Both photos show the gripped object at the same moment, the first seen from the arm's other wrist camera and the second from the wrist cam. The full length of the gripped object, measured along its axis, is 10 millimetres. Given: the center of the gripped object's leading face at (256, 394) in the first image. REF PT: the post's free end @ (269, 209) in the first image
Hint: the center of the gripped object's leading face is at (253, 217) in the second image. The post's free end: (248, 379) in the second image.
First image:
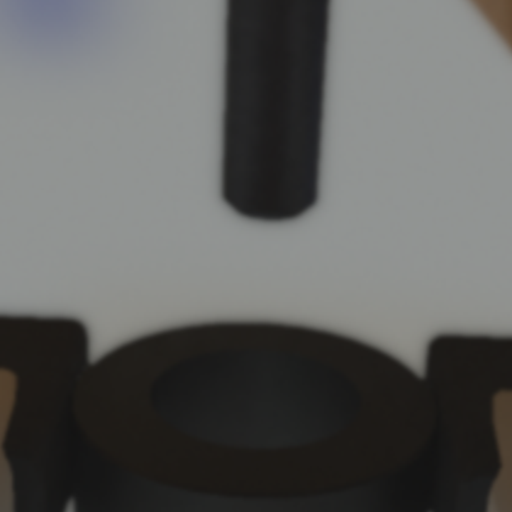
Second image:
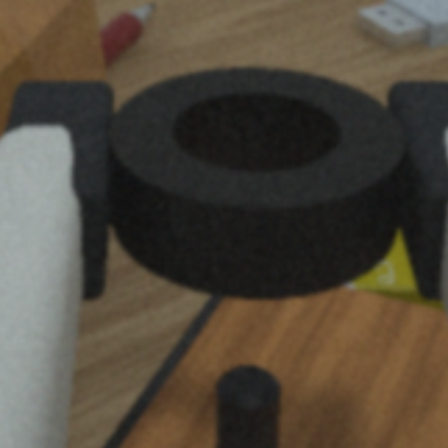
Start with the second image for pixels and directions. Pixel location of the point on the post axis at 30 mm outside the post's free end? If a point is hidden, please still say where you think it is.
(255, 130)

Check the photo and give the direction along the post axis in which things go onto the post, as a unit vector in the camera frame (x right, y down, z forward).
[0.00, 0.92, 0.39]

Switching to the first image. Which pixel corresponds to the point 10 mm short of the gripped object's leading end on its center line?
(251, 499)

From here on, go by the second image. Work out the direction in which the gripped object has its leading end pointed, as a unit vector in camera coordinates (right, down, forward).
[0.00, 0.92, 0.39]

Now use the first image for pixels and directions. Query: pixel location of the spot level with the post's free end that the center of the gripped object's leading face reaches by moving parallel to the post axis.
(264, 189)

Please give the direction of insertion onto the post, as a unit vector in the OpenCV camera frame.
[0.05, -0.90, -0.43]

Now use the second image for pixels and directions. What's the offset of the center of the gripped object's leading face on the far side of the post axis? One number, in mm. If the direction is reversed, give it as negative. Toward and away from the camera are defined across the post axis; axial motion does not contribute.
4.5

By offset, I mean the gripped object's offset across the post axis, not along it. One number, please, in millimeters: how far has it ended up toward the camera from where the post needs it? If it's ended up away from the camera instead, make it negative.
-4.5 mm

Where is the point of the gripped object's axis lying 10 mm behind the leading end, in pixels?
(256, 132)

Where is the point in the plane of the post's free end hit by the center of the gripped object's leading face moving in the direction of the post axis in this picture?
(249, 353)

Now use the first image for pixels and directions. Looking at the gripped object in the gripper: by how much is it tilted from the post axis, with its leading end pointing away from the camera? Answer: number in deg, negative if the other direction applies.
0
